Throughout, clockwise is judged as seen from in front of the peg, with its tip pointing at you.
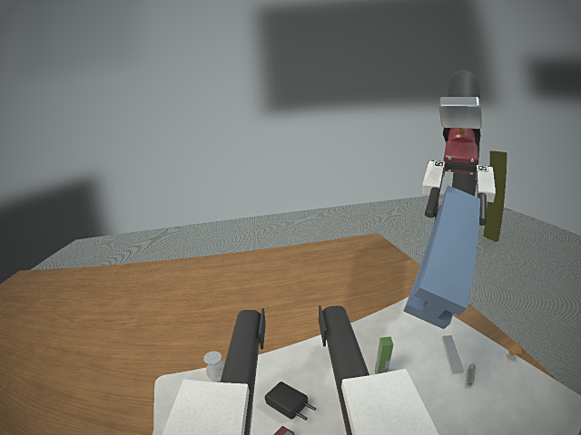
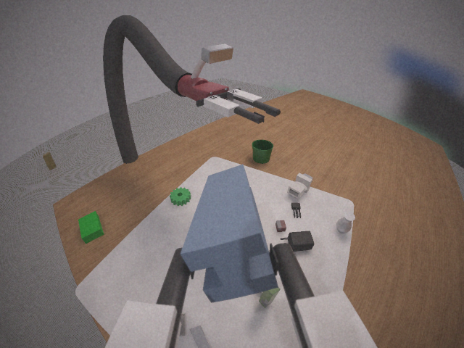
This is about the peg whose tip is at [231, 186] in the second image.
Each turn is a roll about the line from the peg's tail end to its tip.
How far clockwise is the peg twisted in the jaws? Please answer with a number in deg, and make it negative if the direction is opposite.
17
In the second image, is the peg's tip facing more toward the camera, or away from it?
away
